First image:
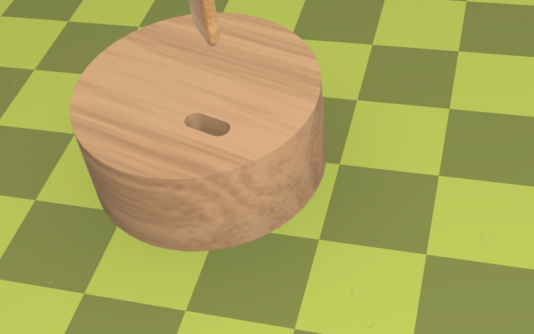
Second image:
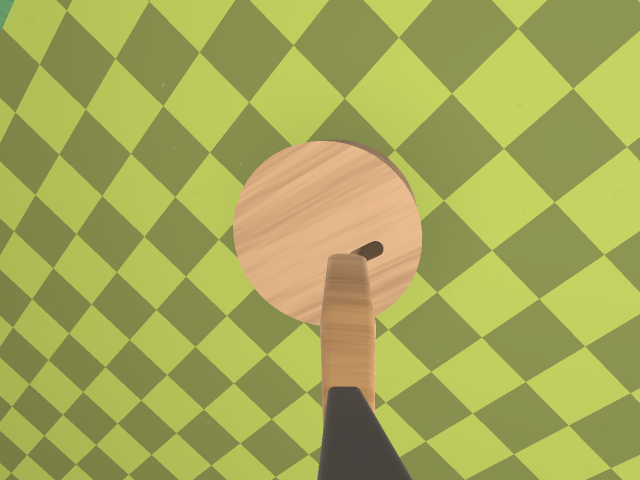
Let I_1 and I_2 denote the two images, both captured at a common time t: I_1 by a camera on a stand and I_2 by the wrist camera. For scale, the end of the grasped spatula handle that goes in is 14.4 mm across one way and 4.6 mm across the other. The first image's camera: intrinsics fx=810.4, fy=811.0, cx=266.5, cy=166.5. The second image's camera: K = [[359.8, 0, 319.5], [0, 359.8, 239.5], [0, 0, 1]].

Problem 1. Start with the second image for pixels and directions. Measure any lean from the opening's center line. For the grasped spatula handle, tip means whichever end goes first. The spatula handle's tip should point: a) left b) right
b

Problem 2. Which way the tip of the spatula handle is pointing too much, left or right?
It points too much to the left.

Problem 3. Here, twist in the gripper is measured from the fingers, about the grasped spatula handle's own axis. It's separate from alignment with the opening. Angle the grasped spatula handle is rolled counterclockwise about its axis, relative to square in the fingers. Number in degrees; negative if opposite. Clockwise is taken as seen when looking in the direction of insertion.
0

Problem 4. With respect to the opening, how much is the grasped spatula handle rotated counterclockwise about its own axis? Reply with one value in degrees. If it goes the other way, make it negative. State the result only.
-32

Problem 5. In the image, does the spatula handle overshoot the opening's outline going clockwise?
Yes.

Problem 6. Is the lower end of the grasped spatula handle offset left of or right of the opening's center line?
left

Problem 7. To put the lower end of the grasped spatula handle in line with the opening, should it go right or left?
right

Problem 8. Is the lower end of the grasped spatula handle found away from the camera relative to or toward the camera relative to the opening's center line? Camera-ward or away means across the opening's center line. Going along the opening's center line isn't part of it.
toward

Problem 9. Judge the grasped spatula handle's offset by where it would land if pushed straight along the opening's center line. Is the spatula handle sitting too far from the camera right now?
No
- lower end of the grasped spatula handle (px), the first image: [208, 37]
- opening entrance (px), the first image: [207, 124]
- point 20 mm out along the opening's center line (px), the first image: [197, 78]
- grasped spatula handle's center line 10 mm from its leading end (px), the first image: [203, 14]
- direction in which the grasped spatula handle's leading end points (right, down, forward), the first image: [0.07, 0.59, 0.81]
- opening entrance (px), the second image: [365, 253]
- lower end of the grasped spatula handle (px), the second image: [347, 257]
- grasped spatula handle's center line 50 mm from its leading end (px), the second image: [347, 331]
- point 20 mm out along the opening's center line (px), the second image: [361, 268]
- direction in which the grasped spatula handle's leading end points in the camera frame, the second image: [0.07, -0.32, 0.94]
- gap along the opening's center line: 29 mm
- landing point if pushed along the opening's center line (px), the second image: [355, 236]
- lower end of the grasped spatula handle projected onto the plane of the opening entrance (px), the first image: [221, 107]
